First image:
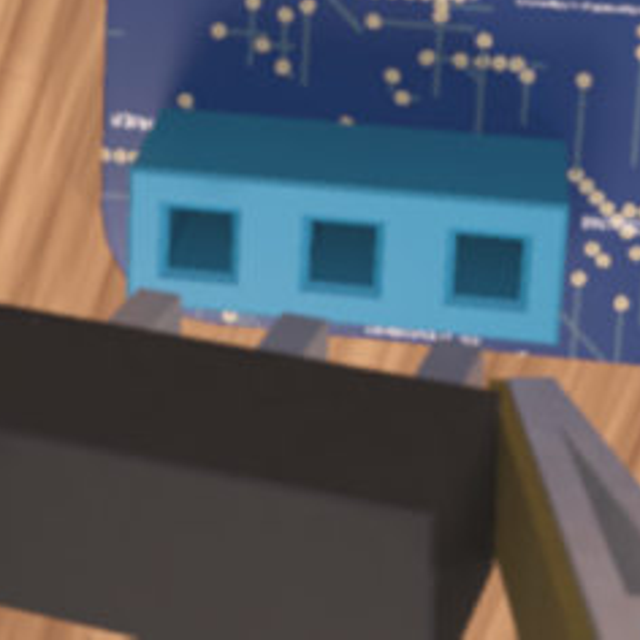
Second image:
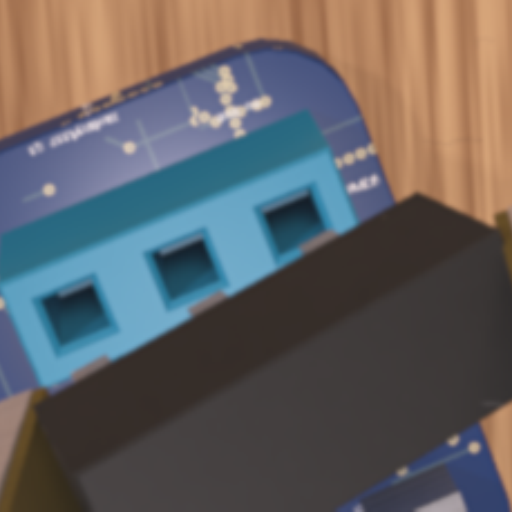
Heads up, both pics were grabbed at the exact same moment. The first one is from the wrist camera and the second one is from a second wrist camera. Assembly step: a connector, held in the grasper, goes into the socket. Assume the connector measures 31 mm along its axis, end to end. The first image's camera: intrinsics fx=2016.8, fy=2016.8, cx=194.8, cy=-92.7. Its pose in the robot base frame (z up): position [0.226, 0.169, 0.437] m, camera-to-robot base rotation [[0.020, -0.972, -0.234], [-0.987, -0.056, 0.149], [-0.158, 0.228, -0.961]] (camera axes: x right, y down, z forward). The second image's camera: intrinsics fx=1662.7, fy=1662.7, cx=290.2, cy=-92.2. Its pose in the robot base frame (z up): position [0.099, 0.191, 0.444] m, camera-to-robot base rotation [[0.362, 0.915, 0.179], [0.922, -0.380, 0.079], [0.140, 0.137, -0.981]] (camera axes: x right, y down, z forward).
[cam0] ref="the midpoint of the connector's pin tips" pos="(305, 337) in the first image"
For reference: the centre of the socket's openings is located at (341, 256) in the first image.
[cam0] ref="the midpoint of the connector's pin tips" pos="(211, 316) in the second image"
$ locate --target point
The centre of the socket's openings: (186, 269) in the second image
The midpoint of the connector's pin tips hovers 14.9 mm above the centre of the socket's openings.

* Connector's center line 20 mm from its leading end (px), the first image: (209, 464)
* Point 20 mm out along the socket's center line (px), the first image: (317, 364)
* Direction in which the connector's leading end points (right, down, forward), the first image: [0.37, -0.24, 0.90]
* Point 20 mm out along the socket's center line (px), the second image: (204, 347)
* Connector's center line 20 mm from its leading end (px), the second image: (281, 378)
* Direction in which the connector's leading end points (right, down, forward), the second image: [-0.33, -0.02, 0.94]
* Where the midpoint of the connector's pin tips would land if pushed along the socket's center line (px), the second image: (197, 260)
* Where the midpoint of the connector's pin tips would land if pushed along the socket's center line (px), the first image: (324, 259)
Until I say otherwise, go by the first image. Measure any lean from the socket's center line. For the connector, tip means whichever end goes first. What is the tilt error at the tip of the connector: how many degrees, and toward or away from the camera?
4° toward the camera
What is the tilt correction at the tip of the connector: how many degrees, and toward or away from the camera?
4° away from the camera
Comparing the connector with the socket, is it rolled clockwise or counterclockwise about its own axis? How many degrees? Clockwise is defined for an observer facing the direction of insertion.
Counterclockwise, 2°
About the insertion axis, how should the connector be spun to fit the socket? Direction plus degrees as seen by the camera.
CW 2°
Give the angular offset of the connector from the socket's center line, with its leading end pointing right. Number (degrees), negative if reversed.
12
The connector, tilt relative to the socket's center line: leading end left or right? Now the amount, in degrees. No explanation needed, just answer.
Right, 12°
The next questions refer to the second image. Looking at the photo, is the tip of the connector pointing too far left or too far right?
It's pointing too far left.
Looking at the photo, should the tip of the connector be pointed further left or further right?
It should be pointed further right.
